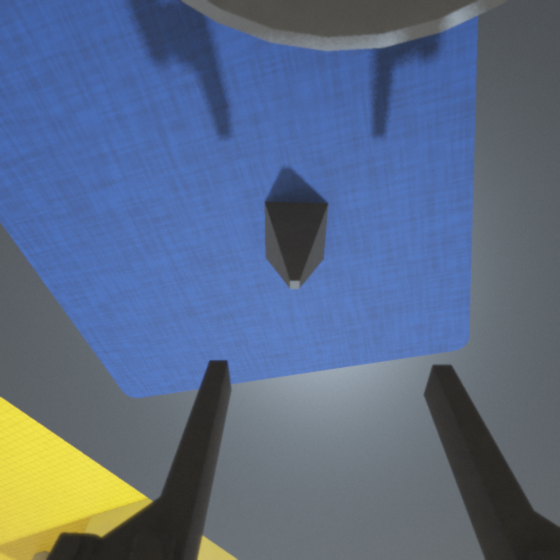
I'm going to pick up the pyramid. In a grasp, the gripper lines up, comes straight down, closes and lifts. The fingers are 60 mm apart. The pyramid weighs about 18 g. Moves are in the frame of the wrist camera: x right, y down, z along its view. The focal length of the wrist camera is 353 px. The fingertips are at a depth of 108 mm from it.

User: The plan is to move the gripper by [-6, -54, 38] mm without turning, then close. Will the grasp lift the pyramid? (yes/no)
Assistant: no
